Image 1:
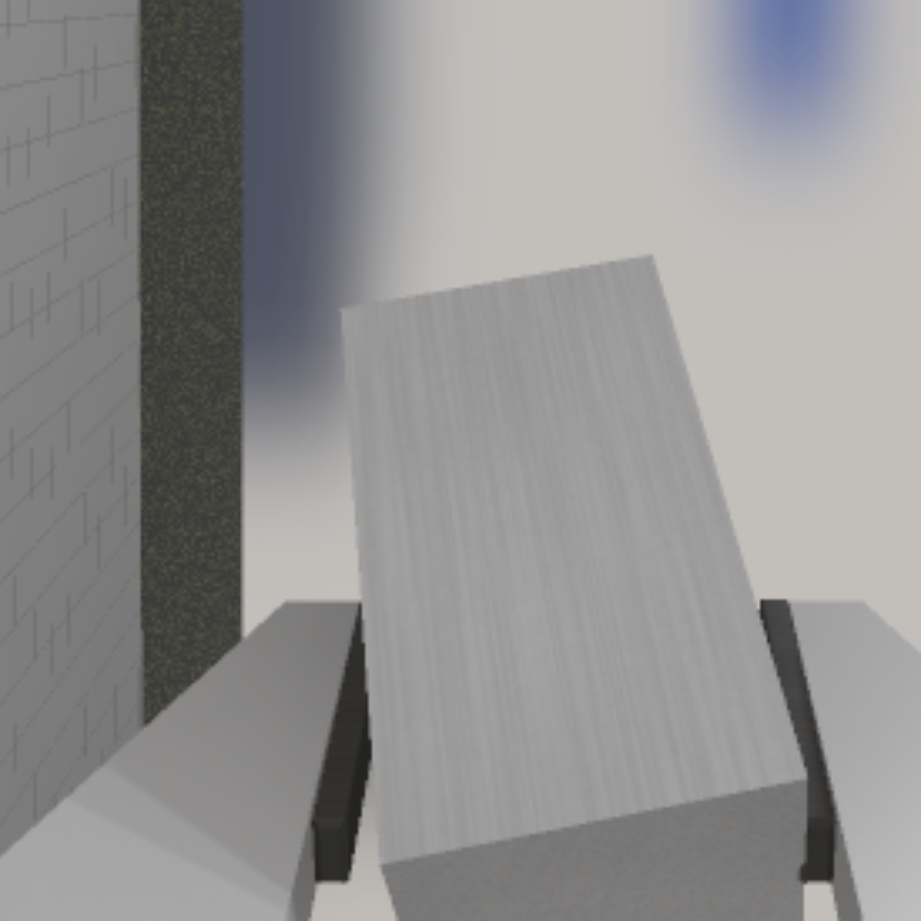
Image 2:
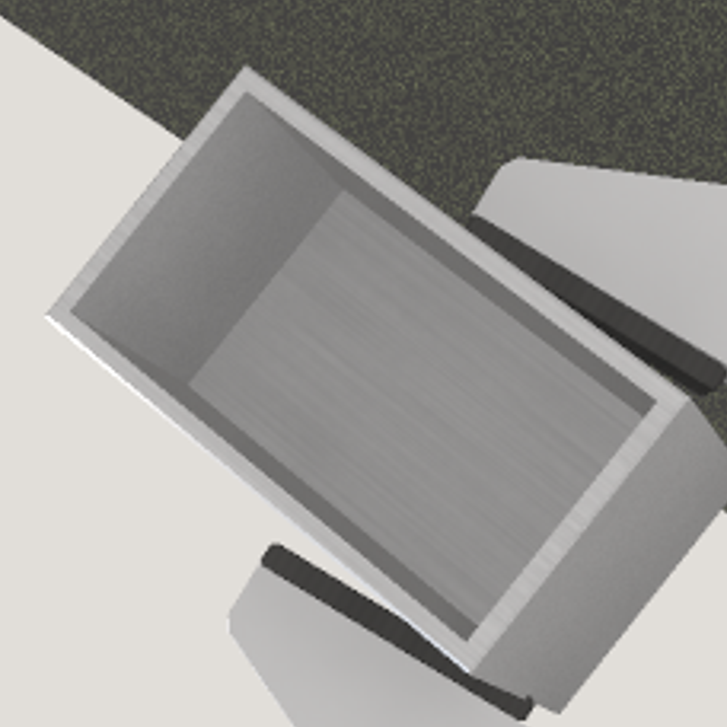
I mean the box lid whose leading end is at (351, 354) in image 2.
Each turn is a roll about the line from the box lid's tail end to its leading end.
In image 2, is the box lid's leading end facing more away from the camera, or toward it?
toward
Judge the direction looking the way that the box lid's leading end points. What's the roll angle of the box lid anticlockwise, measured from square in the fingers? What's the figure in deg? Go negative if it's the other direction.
9
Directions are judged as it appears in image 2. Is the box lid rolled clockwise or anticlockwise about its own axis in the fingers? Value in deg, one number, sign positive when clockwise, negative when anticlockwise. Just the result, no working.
9
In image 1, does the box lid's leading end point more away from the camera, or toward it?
away
